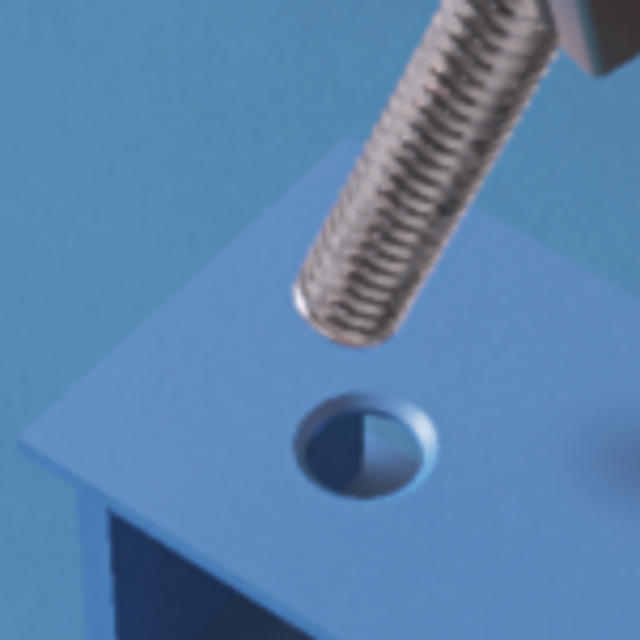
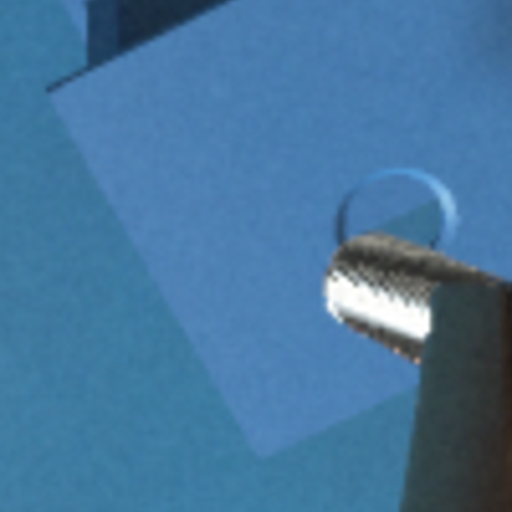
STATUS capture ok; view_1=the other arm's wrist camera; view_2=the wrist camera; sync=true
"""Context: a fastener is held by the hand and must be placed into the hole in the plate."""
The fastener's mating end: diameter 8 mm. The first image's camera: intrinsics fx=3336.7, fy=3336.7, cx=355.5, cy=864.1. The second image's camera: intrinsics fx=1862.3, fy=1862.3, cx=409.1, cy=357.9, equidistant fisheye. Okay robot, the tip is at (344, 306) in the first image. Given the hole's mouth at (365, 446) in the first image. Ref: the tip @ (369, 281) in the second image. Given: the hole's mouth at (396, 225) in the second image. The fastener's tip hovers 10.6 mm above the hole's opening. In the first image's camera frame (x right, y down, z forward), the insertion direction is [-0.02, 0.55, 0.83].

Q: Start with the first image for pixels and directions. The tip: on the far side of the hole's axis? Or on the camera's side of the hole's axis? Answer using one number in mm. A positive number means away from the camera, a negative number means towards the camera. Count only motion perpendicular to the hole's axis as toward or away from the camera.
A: 3

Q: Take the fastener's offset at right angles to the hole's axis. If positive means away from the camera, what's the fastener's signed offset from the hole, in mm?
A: +3 mm

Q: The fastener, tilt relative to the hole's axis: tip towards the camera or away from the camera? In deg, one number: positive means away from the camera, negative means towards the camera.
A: 2
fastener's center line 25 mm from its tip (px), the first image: (481, 60)
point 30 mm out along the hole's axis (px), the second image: (467, 401)
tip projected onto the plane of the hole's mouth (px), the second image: (350, 226)

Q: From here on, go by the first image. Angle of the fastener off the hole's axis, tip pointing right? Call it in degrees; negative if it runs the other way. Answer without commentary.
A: -19

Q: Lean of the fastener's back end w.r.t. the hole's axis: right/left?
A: right
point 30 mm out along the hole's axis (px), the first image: (375, 137)
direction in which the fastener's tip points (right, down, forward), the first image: [-0.35, 0.49, 0.80]
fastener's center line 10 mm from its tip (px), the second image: (414, 301)
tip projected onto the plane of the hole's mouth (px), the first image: (342, 408)

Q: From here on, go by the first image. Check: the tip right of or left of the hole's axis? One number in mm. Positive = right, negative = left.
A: -2

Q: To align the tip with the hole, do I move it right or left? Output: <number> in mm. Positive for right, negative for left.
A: 2
